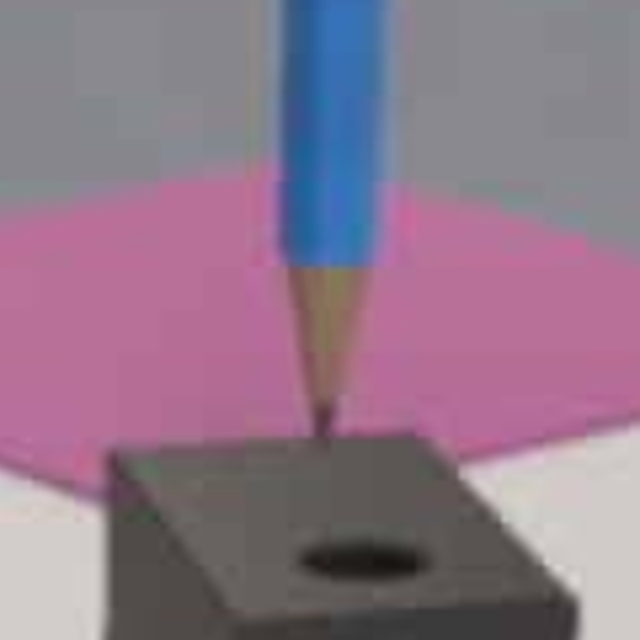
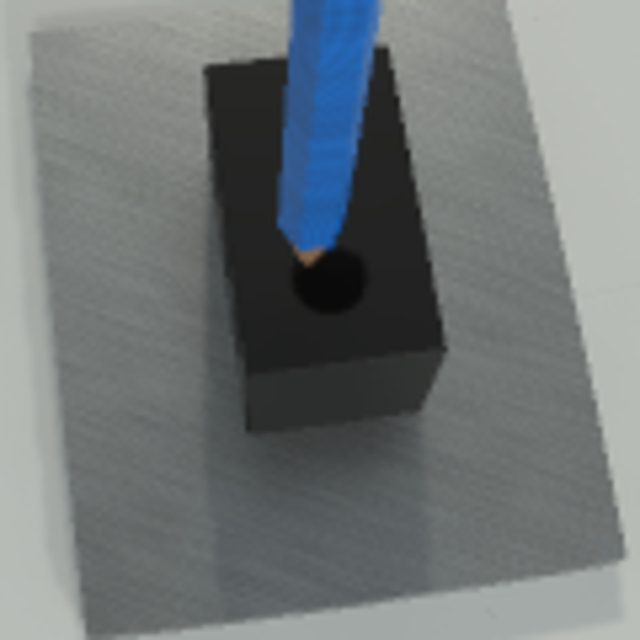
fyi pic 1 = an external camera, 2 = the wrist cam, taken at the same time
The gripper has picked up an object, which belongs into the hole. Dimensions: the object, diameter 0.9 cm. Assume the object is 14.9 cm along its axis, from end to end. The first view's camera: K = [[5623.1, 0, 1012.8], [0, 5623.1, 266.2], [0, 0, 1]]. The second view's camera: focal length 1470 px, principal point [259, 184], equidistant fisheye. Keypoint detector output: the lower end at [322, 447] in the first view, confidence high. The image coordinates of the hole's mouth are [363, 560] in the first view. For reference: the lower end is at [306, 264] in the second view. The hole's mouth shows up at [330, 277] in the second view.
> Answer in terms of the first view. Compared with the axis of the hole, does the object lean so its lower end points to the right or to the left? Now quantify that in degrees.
0°
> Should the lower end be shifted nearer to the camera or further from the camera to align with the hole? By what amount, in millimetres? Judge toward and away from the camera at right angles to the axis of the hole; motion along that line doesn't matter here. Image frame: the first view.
2 mm further
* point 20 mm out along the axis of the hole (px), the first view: [368, 343]
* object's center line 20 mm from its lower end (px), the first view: [328, 227]
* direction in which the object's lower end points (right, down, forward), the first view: [-0.06, 0.96, 0.26]
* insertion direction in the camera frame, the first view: [-0.05, 0.97, 0.25]
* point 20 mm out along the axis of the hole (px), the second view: [337, 230]
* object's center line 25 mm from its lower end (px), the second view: [313, 201]
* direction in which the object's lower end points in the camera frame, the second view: [-0.01, 0.38, 0.93]
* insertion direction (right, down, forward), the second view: [-0.01, 0.39, 0.92]
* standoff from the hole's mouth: 11 mm
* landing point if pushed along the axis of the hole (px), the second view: [303, 289]
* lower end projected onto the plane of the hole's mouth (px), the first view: [320, 568]
